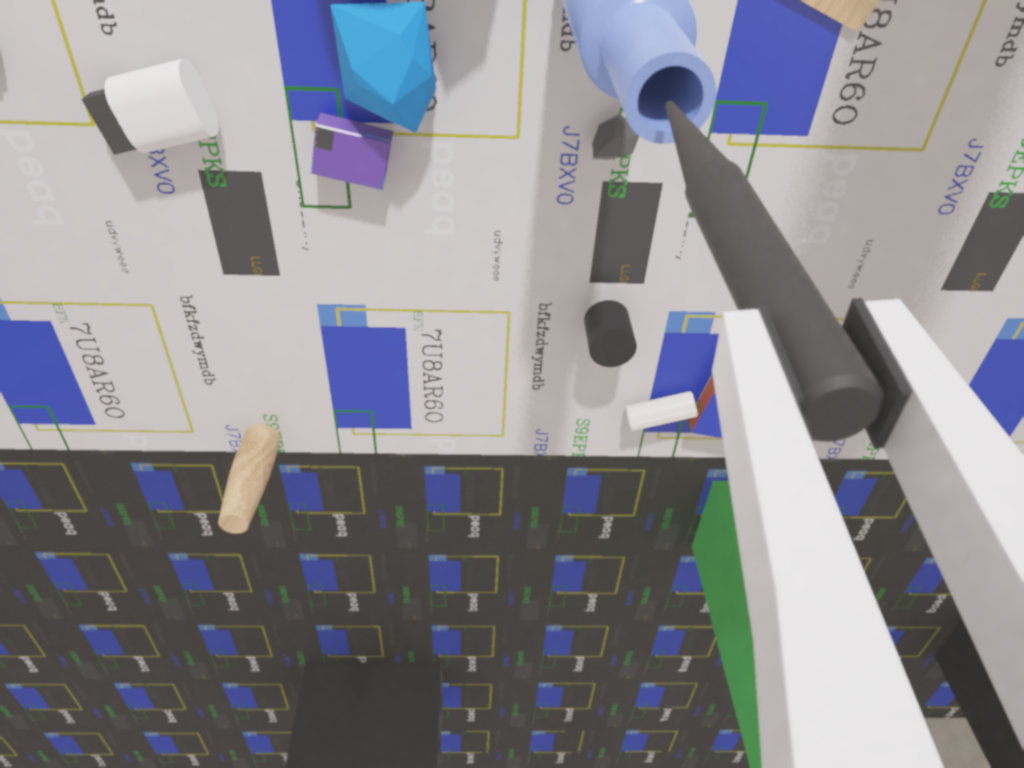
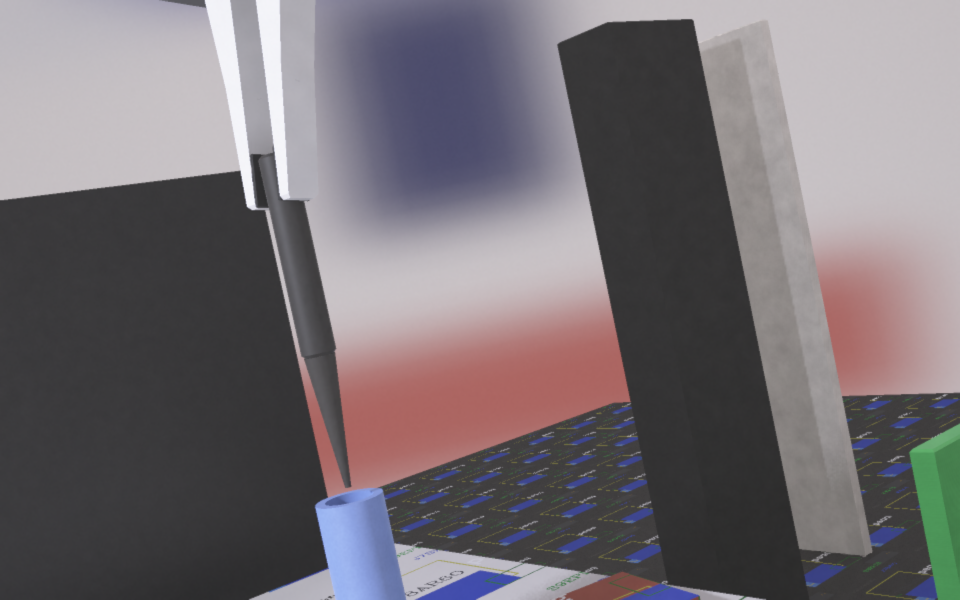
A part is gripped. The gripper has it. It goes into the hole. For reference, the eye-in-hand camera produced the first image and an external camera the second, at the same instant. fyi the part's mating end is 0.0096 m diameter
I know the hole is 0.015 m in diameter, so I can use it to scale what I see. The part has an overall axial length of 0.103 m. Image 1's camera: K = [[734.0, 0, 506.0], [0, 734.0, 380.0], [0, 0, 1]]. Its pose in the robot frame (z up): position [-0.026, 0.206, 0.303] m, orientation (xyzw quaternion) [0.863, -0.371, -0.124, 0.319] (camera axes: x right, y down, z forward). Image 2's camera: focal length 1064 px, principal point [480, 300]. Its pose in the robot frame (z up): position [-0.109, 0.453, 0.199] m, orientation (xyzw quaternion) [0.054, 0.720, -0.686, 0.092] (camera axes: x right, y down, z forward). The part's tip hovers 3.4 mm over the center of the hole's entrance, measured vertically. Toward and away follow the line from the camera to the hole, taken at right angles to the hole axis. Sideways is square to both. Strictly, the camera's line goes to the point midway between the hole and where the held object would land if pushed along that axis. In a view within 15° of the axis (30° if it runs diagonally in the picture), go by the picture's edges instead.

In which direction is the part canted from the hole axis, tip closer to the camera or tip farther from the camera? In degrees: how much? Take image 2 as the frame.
0°
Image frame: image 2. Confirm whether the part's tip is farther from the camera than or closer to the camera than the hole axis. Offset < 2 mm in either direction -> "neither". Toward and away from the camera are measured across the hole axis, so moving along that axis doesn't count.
neither
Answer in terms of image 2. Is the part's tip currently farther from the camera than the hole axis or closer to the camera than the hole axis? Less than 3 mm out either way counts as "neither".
neither
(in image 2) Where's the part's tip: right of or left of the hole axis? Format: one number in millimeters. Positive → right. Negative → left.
0.4
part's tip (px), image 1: [669, 105]
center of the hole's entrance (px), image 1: [670, 99]
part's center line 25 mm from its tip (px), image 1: [694, 149]
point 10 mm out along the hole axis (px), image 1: [679, 115]
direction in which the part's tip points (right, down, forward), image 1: [-0.02, -0.64, 0.77]
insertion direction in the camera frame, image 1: [-0.02, -0.64, 0.77]
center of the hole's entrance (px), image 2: [349, 498]
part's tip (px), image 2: [348, 487]
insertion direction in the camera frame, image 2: [0.21, 0.98, 0.04]
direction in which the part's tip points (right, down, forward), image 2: [0.21, 0.98, 0.04]
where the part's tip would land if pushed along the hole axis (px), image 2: [350, 498]
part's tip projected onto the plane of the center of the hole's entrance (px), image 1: [666, 99]
